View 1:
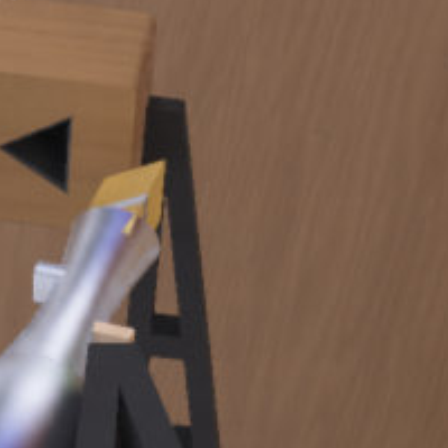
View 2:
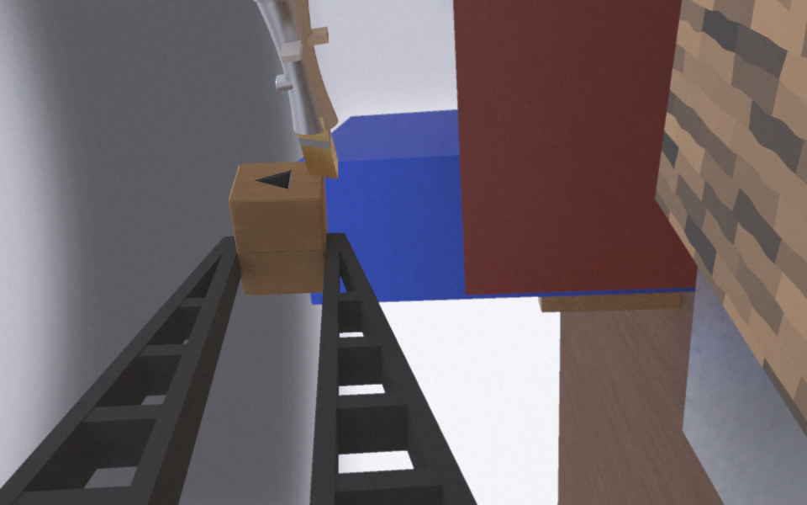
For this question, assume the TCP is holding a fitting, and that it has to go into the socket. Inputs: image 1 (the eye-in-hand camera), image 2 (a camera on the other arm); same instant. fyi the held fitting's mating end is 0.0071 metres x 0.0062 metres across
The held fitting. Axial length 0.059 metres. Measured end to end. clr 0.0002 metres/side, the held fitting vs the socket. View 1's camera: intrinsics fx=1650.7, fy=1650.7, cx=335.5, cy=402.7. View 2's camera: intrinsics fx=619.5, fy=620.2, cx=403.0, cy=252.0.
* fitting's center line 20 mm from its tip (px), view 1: (90, 287)
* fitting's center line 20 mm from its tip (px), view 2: (305, 83)
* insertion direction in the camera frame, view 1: [-0.02, -0.51, 0.86]
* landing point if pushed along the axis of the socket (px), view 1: (146, 176)
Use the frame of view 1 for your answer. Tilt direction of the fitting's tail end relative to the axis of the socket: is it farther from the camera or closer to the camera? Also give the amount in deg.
9° farther
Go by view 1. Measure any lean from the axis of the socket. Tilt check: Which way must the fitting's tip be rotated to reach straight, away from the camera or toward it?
The tip must be rotated 9° away from the camera.
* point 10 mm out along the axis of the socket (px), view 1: (32, 190)
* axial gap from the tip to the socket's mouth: 2.3 mm
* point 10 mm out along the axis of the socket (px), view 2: (273, 135)
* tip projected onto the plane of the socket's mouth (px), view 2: (328, 181)
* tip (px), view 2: (328, 171)
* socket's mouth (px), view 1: (45, 152)
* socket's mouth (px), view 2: (278, 179)
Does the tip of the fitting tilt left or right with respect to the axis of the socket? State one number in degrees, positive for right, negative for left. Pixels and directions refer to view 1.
8
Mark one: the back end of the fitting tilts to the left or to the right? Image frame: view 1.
left
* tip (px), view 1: (144, 184)
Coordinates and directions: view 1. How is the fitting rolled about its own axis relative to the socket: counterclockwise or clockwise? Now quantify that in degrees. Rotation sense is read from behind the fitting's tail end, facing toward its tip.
0°
